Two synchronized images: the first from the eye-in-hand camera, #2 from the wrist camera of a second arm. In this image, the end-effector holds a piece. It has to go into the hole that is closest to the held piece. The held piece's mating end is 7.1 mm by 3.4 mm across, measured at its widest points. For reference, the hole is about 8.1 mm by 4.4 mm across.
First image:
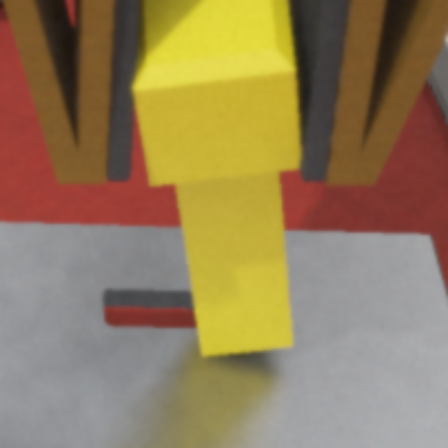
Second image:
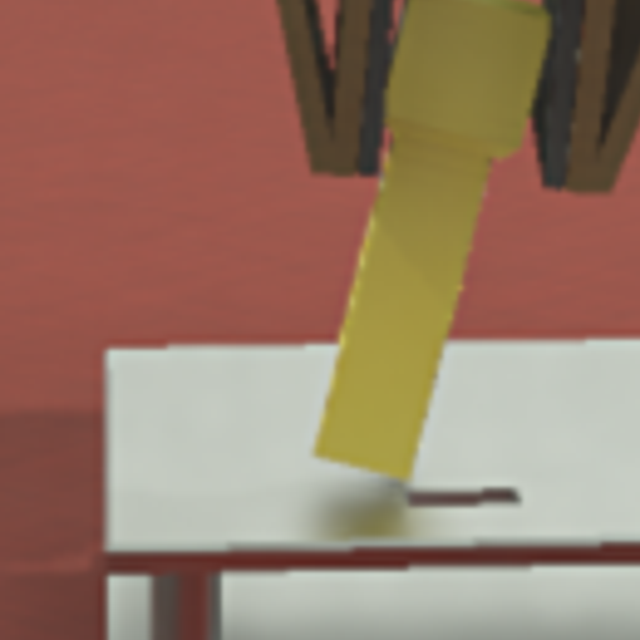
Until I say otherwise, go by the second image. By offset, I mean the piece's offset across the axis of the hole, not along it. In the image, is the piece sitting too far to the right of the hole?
No
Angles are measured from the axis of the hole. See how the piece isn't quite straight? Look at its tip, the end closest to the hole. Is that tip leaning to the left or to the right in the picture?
Left
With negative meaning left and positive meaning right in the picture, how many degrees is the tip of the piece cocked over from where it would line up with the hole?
-14°
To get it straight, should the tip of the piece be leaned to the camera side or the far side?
Lean it 10° to the far side.
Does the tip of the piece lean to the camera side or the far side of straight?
It leans to the camera side, by 10°.
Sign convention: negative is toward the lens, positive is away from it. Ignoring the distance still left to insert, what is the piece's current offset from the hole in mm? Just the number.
3
